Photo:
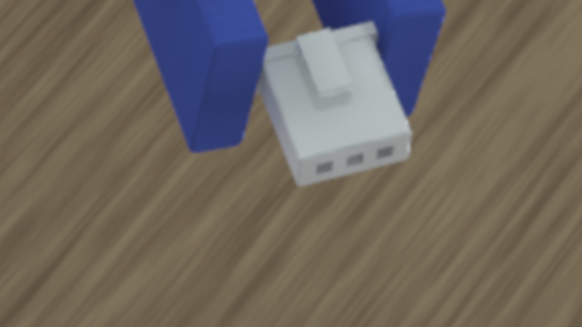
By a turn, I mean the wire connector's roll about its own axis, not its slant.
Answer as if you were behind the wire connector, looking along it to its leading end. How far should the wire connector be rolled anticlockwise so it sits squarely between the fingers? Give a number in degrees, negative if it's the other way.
8

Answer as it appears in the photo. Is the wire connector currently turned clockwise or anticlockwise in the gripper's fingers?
Anticlockwise

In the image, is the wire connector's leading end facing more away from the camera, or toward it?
Toward
